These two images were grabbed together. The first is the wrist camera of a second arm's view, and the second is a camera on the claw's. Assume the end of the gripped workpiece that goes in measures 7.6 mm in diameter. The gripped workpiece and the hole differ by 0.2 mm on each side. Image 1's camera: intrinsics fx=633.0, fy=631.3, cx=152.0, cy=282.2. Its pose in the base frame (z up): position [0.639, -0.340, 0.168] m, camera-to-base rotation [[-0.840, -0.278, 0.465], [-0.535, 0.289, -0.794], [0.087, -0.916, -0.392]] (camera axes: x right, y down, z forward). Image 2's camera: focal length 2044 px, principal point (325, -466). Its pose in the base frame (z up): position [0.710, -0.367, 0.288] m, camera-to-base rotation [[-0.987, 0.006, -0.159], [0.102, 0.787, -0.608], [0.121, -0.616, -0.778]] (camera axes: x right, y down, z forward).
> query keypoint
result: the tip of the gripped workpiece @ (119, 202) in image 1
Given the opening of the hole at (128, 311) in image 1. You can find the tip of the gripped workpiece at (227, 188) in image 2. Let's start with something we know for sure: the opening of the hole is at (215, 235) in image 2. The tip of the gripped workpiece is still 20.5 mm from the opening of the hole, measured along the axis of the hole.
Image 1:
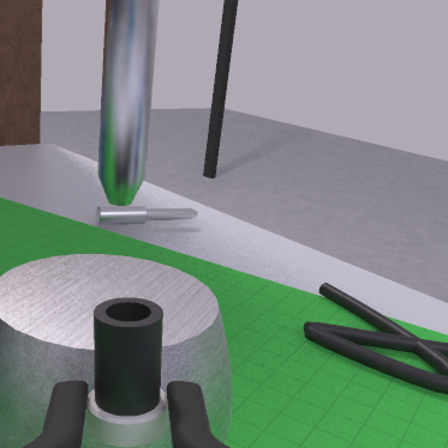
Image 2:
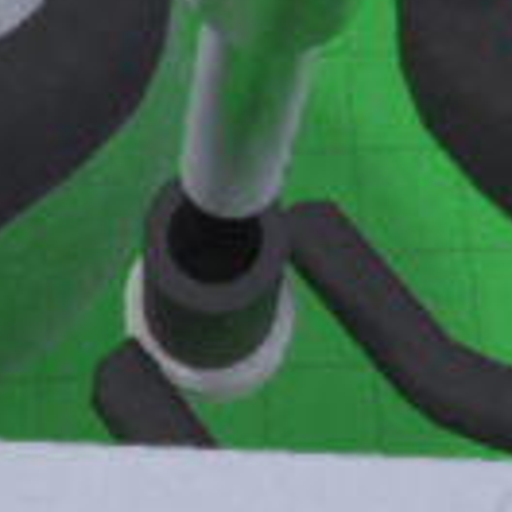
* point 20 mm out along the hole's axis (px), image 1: (129, 201)
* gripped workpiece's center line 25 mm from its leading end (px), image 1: (130, 35)
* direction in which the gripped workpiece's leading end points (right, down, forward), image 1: [-0.08, 0.92, 0.39]
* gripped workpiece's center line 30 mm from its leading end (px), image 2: (264, 12)
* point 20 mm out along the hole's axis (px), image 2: (222, 150)
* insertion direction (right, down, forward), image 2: [-0.07, 0.59, 0.80]
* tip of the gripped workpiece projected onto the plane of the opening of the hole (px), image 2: (219, 273)
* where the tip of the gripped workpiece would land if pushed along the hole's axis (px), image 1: (119, 317)
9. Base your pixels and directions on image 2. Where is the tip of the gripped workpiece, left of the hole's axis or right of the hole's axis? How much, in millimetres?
right, 0.6 mm
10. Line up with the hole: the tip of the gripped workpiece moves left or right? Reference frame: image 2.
left
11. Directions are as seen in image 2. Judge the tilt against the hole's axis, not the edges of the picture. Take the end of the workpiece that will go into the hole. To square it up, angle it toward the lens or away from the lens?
Away from the lens
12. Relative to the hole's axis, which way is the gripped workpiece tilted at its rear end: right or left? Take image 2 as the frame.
right
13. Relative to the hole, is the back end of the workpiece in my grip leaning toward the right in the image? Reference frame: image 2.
Yes
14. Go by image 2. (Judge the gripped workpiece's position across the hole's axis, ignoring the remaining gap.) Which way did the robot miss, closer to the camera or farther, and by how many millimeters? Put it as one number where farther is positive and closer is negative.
-3.0 mm
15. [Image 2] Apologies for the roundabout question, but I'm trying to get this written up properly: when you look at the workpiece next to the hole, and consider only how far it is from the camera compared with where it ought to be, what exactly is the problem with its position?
It's too close to the camera
